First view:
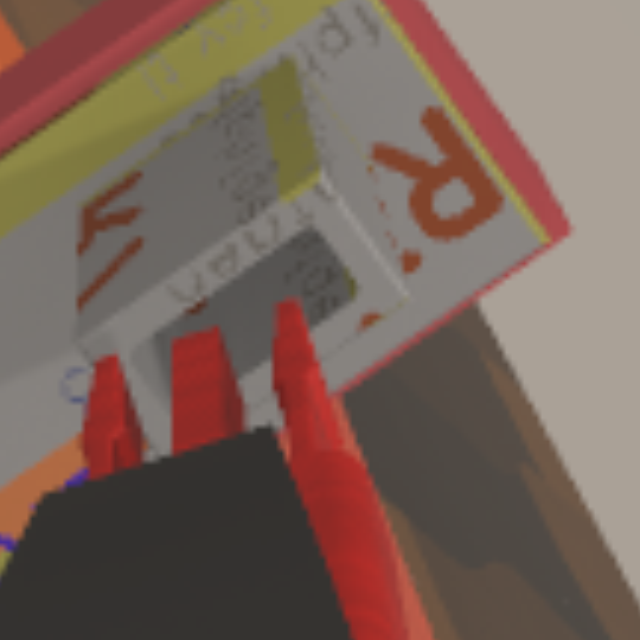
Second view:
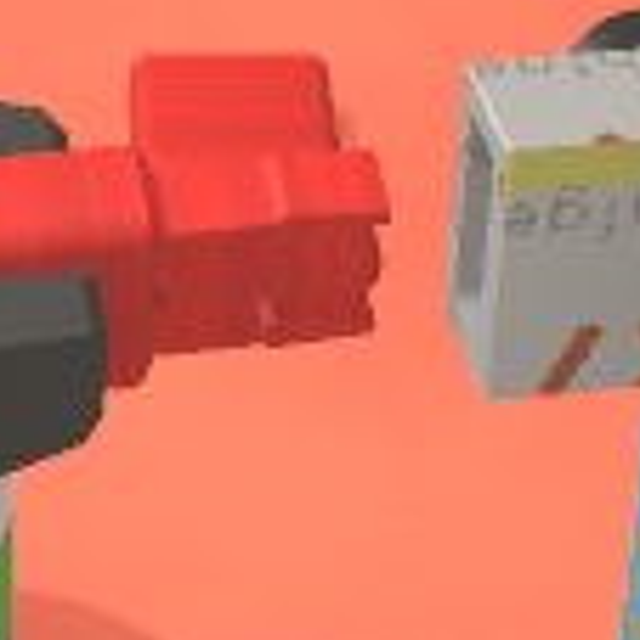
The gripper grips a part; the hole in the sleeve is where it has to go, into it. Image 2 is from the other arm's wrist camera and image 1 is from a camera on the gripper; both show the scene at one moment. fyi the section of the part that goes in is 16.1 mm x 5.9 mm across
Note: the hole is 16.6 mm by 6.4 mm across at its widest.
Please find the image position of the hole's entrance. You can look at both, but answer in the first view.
(244, 323)
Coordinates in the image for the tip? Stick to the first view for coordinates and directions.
(209, 368)
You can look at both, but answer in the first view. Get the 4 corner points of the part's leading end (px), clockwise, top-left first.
(94, 359), (296, 296), (323, 377), (121, 439)
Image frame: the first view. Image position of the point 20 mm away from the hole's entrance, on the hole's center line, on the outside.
(270, 522)
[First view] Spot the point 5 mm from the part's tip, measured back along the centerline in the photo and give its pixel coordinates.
(210, 417)
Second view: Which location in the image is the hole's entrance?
(473, 232)
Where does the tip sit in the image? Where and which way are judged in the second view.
(374, 242)
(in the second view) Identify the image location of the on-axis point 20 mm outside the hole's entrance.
(198, 255)
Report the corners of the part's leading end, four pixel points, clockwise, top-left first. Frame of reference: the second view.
(375, 146), (392, 211), (373, 334), (357, 271)
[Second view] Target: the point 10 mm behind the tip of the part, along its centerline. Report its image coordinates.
(237, 256)
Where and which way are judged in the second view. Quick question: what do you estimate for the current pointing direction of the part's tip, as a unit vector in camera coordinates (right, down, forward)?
[0.98, -0.10, 0.15]
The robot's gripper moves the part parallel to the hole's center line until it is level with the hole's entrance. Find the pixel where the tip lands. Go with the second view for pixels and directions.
(462, 234)
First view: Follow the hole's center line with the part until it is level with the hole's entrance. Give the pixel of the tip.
(203, 311)
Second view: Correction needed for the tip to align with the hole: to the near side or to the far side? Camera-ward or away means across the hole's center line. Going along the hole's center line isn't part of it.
near side
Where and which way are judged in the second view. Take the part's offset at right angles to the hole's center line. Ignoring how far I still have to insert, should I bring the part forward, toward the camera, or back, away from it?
I should bring it forward.
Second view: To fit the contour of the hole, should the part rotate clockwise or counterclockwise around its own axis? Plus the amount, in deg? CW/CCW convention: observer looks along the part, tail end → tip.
16.8° counterclockwise
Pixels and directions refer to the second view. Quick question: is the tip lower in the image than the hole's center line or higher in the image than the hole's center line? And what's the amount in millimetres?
0 mm
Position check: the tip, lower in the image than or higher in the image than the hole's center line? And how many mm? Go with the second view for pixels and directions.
0 mm
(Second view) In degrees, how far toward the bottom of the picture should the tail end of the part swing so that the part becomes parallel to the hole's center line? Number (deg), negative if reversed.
-1.4
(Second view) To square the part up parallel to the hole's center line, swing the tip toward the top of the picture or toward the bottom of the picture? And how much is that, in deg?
1.4° down
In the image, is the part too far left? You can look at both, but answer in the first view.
Yes
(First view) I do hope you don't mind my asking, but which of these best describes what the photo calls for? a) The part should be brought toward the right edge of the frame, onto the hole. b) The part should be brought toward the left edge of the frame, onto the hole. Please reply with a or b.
a
